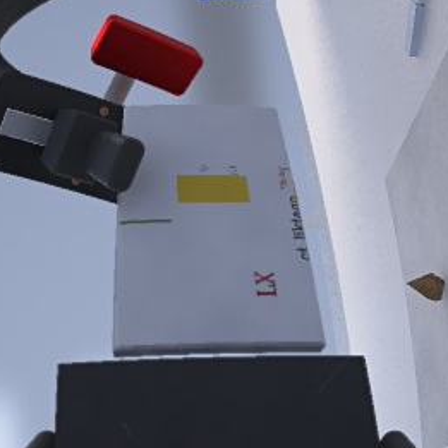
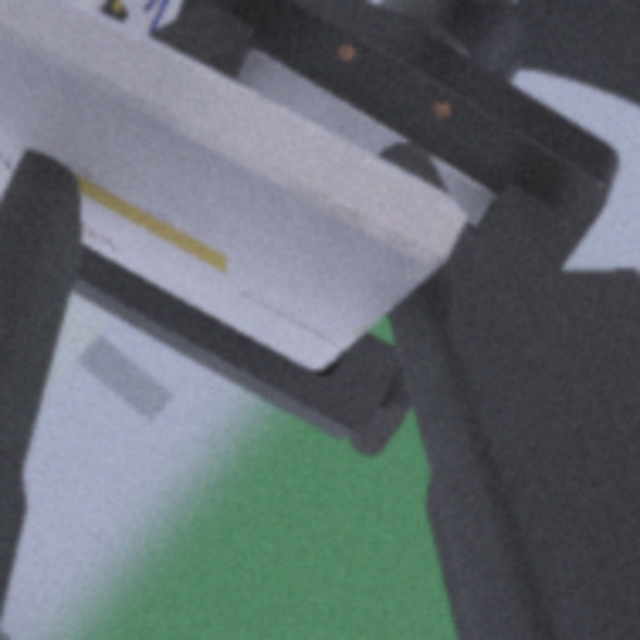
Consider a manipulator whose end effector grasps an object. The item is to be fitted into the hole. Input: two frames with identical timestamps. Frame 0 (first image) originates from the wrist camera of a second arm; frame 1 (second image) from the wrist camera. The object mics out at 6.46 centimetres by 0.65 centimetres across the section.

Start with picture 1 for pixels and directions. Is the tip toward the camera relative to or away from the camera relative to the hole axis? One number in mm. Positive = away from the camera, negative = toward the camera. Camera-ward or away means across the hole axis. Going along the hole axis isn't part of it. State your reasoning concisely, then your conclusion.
Tip at (221, 350), hole at (214, 369)
Gap along the axis ≈ 7.1 mm
Pushed straight in, it lands at (223, 371)
Its miss has a component of 2.2 px away from the camera
Scale that way ≈ 1.47 px/mm
Offset = 2.2 / 1.47 = 1.5 mm
Final answer: 1.5

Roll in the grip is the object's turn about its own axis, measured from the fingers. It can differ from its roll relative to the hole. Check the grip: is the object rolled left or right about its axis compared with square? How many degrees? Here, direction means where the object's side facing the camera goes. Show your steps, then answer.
Across its tip, its midline runs from (116, 354) to (322, 349)
Square in the fingers, that would run from (125, 327) to (299, 370)
So it's rolled about 29° left
Final answer: left, 29 deg

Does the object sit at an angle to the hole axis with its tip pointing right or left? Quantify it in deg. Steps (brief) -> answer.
Tip at (221, 350)
50 mm back along its center line: (211, 224)
If it were straight, that would be at (211, 224)
The difference has a component of 0.1 px left
At about 2.91 px/mm, that's 0.1 / 2.91 = 0.0 mm
Its back end leans asin(0.0 / 50) = 0° that way
Final answer: 0 deg

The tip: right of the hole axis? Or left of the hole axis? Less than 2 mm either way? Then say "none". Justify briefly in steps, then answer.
Tip at (221, 350), hole at (214, 369)
Gap along the axis ≈ 7.1 mm
Pushed straight in, it lands at (223, 371)
Its miss has a component of 8.6 px right
Scale that way ≈ 3.43 px/mm
Offset = 8.6 / 3.43 = 2.5 mm
Final answer: right
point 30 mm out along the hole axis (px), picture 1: (208, 285)
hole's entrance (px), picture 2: (200, 289)
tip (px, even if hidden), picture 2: (185, 282)
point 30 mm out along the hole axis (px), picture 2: (196, 262)
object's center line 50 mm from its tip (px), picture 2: (172, 229)
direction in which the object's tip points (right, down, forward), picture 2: [0.00, 0.25, 0.97]
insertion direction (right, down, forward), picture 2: [0.00, 0.25, 0.97]
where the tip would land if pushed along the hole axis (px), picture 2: (186, 287)
